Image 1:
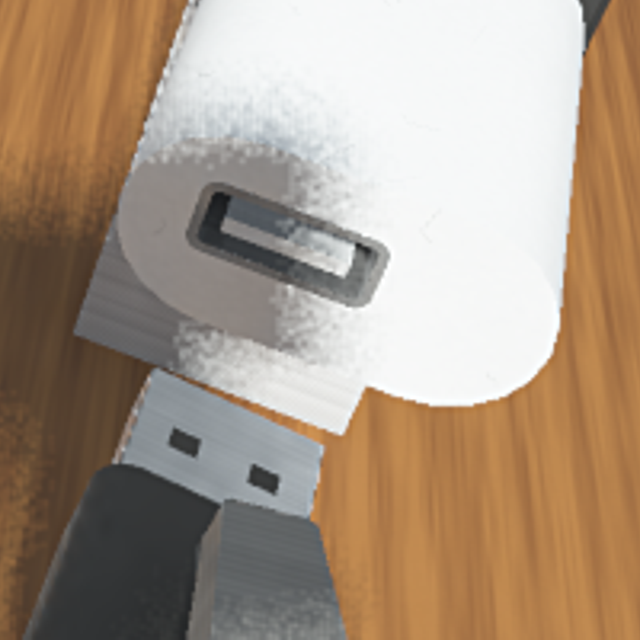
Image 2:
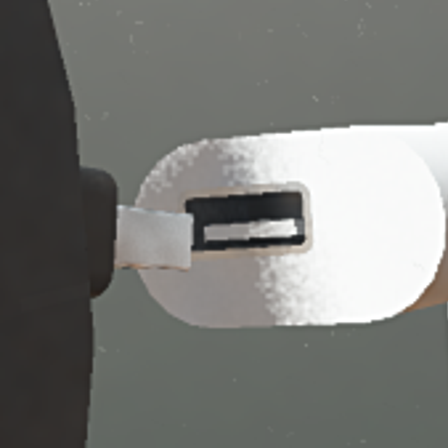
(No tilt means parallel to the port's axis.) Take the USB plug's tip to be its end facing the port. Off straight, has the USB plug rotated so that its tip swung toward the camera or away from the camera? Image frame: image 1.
Away from the camera

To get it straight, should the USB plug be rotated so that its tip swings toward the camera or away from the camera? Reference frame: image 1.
Toward the camera

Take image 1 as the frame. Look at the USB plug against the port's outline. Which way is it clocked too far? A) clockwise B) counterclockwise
A

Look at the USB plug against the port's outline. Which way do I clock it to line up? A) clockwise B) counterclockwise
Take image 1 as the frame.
B
